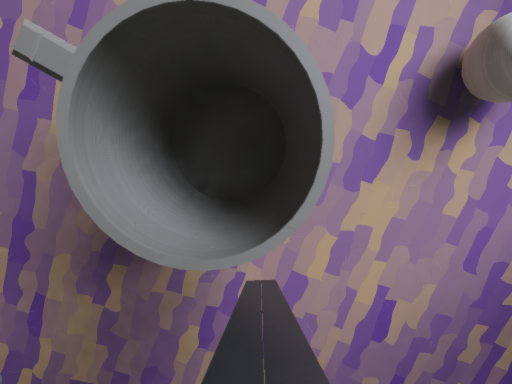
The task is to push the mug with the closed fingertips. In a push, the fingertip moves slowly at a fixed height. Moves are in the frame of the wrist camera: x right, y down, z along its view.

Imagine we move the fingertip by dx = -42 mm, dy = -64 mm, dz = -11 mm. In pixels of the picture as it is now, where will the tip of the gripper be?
[170, 155]

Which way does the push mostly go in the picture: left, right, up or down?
up

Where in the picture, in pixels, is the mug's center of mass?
[210, 137]

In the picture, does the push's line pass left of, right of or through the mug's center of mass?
Left of it

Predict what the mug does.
It slides, and turns clockwise by about 20° (seen from above).
